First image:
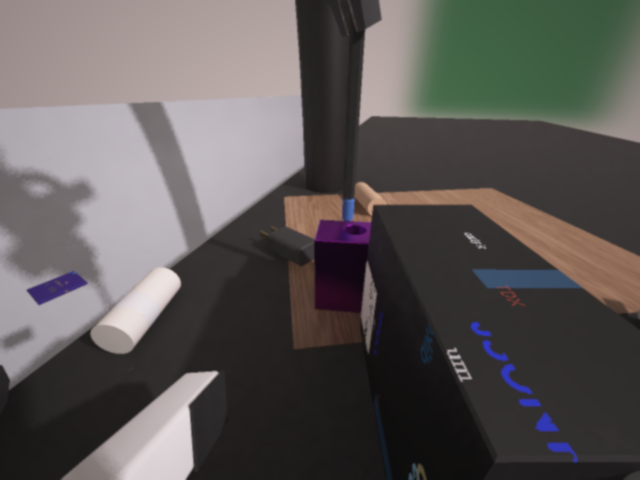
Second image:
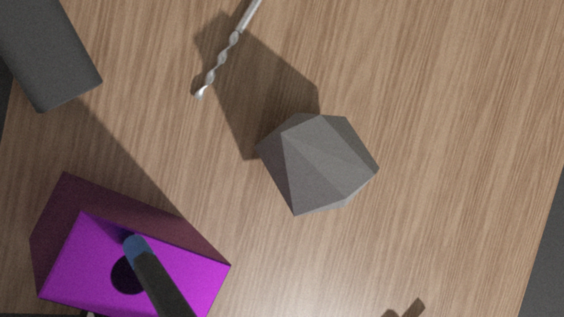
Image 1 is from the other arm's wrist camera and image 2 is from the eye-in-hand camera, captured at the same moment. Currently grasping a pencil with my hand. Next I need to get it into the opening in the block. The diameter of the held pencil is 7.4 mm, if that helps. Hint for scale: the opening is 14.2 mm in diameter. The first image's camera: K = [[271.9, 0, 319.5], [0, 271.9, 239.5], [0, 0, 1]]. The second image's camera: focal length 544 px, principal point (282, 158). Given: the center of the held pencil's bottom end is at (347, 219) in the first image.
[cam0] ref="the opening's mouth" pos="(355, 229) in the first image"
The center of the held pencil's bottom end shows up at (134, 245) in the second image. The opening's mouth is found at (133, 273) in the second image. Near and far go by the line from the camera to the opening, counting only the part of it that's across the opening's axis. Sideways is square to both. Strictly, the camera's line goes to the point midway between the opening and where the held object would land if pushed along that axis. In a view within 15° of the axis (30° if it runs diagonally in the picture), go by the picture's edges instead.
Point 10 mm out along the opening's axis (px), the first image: (356, 214)
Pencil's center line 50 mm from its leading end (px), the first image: (351, 138)
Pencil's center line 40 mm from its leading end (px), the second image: (168, 300)
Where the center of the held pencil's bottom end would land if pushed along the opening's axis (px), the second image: (132, 242)
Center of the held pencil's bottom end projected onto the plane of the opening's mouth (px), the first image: (347, 222)
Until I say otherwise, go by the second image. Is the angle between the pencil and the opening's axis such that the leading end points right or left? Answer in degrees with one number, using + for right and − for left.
0
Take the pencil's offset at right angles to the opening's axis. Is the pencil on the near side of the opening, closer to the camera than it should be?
Yes
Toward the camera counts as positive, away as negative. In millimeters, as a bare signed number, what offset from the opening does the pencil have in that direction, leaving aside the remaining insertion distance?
9.6
